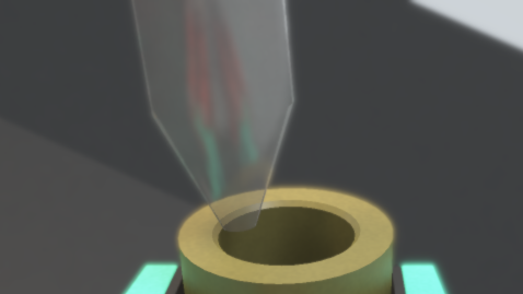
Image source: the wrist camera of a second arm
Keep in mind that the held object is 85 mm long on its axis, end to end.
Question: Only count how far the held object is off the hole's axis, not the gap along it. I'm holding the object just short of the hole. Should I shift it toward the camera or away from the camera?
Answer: I should shift it toward the camera.
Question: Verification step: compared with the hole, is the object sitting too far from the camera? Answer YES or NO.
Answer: YES
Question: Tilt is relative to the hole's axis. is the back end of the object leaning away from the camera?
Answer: yes
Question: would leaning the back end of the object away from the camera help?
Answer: no
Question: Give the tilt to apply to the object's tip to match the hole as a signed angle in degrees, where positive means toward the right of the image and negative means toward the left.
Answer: -3°
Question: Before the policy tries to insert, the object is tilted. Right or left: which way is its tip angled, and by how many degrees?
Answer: Right, 3 degrees
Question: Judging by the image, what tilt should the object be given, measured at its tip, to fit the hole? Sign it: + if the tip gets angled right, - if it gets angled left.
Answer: -3°
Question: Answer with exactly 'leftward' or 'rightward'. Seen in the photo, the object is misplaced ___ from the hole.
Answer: leftward
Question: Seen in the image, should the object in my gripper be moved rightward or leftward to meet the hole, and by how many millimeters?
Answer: Rightward, 7 mm
